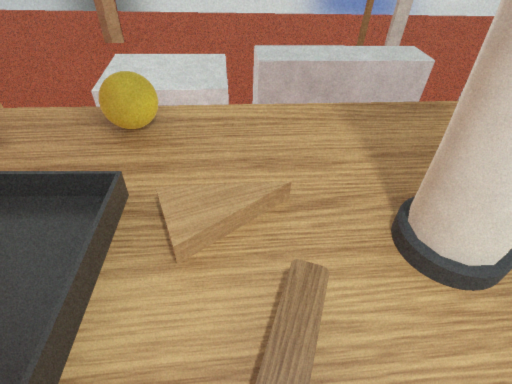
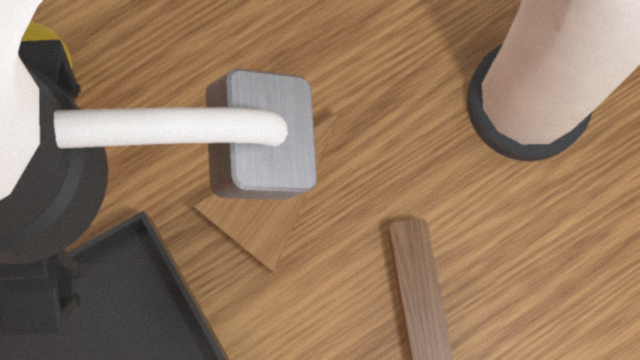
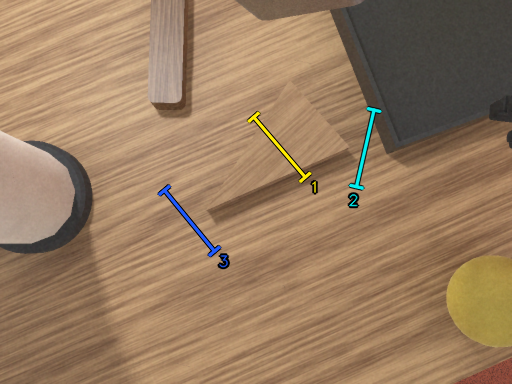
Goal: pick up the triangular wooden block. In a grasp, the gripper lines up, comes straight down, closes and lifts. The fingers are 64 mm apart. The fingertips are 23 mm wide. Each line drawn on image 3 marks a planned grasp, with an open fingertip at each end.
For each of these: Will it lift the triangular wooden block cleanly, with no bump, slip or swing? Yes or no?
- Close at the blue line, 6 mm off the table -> No
